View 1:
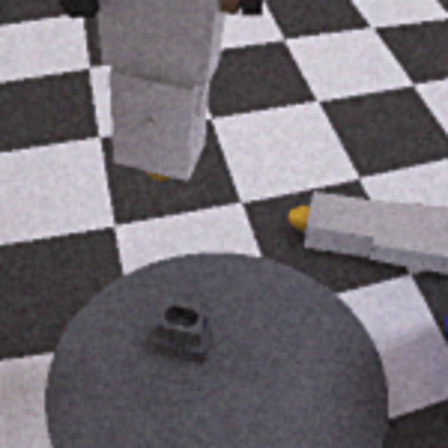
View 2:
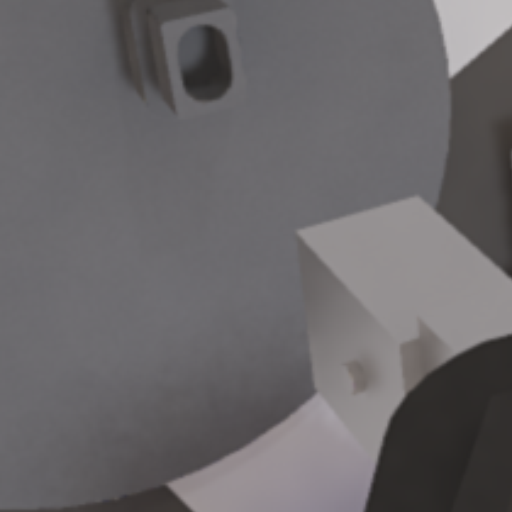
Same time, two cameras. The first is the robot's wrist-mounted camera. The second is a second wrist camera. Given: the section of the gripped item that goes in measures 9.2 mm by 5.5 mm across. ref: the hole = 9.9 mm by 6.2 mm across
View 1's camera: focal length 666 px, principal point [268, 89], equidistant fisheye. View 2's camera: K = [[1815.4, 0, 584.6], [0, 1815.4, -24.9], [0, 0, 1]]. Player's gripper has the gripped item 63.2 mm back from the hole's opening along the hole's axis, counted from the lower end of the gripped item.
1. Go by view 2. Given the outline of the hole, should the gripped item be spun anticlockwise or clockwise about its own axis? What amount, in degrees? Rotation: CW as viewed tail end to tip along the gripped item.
Anticlockwise, 1.2°

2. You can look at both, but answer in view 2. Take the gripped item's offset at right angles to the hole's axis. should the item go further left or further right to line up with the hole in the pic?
further right

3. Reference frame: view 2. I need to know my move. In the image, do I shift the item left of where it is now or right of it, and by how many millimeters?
Right of it, 4 mm
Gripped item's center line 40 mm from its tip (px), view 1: [162, 10]

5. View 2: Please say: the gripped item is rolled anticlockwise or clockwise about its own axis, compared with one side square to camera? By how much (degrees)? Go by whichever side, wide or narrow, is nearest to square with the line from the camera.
Clockwise, 31.4°

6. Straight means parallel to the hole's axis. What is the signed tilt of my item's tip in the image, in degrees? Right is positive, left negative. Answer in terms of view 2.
-3.2°

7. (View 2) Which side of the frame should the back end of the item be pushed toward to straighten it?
Left
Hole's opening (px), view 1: [181, 316]
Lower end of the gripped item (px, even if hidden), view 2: [337, 261]
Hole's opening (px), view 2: [205, 63]

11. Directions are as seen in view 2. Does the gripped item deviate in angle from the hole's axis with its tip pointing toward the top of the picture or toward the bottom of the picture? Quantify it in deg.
Up, 2.8°

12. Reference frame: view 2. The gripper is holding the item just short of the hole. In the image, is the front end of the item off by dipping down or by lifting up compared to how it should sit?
up
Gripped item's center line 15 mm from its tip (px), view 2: [403, 331]
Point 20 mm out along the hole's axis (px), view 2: [250, 111]
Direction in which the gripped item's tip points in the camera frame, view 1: [-0.11, 0.79, 0.60]
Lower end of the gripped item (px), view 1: [160, 176]
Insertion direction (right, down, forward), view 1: [-0.05, 0.77, 0.64]
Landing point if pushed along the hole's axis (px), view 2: [171, 71]
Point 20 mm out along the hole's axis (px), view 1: [177, 277]
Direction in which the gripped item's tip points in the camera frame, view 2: [-0.49, -0.27, 0.83]
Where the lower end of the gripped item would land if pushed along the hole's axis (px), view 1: [177, 328]

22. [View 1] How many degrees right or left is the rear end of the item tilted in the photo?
4.0° right.

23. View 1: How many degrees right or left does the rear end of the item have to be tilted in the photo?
4.0° left.

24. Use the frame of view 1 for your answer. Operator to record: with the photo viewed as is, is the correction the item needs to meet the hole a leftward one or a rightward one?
Rightward

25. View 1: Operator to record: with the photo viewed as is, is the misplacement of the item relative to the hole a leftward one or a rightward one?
Leftward
